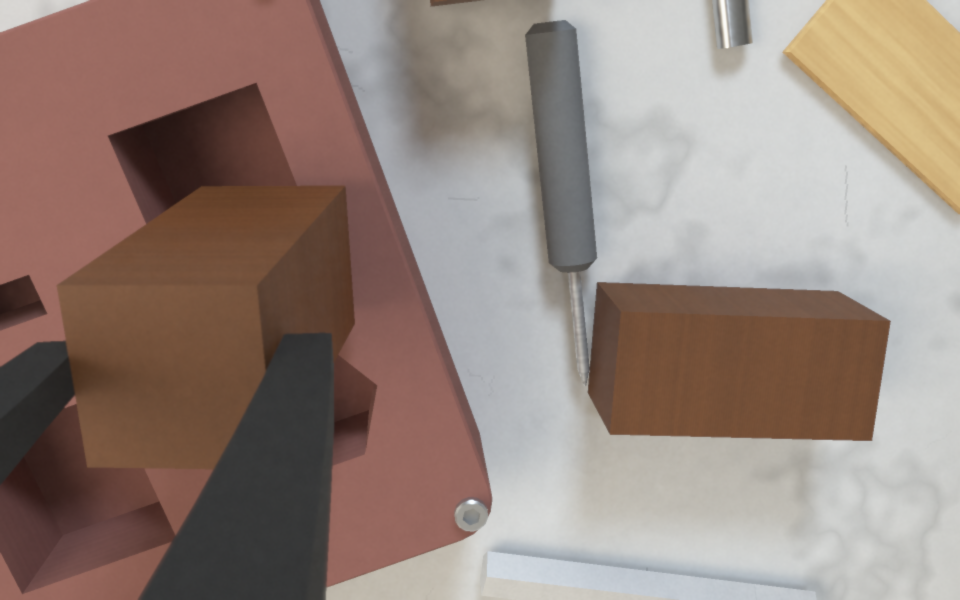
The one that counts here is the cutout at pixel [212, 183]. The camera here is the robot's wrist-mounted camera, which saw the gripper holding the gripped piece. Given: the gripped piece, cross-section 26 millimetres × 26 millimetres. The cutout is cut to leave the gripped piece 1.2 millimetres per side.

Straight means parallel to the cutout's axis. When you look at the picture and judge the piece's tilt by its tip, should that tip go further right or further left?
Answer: The tip should go further left.

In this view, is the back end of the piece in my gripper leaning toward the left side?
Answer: Yes

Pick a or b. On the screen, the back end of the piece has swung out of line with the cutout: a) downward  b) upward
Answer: a

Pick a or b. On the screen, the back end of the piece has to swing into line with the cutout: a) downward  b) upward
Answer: b

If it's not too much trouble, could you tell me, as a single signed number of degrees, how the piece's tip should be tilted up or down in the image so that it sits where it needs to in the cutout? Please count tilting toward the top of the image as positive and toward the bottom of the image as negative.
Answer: -5°

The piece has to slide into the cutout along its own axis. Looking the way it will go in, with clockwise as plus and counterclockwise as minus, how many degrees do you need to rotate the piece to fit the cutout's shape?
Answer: -18°

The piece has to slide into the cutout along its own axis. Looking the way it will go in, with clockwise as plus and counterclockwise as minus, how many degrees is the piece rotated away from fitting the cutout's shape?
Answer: +18°

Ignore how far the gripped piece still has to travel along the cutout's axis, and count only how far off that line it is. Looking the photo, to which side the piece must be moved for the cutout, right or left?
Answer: Left

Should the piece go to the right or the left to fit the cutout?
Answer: It should go to the left.

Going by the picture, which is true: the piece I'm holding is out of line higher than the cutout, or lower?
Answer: lower

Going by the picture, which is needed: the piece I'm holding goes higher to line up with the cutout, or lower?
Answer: higher
